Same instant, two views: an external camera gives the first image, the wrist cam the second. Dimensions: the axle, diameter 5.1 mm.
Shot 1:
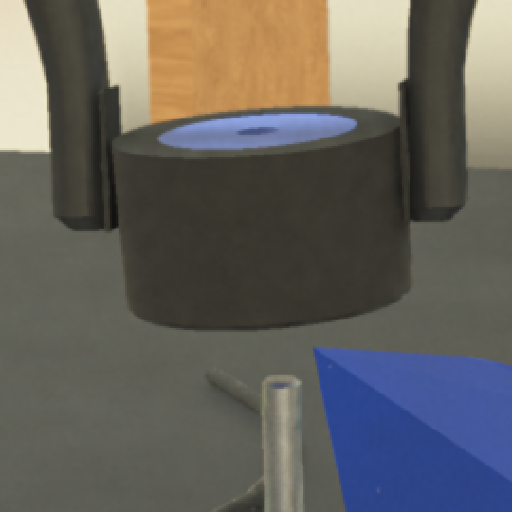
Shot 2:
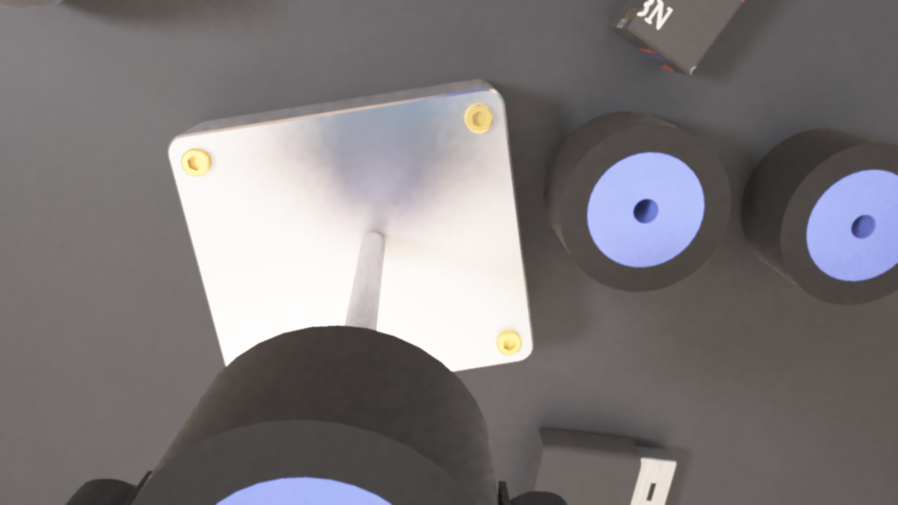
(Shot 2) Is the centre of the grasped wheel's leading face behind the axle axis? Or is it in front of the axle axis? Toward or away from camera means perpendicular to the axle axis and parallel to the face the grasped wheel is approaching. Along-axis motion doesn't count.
Behind
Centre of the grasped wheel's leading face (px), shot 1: (271, 298)
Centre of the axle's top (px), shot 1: (280, 378)
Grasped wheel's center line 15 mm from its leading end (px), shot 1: (261, 180)
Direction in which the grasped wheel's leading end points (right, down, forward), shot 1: [0.06, 0.97, 0.22]
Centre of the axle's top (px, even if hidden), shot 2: (352, 378)
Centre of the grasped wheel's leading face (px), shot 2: (342, 461)
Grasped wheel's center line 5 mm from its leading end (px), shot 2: (336, 486)
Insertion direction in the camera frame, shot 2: [-0.06, -0.32, 0.95]
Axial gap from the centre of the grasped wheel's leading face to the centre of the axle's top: 11.7 mm
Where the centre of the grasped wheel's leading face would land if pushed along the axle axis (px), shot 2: (349, 411)
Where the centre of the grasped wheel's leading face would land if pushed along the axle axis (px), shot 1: (273, 388)
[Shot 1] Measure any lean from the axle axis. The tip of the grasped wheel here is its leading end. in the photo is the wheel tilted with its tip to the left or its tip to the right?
right
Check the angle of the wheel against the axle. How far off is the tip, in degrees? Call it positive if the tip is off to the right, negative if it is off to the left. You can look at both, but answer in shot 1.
+3.1°
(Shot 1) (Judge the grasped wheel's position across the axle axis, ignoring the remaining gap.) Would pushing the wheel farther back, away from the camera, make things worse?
No
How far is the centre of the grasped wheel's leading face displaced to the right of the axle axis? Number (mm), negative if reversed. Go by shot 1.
-1.0
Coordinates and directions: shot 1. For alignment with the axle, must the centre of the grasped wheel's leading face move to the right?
Yes
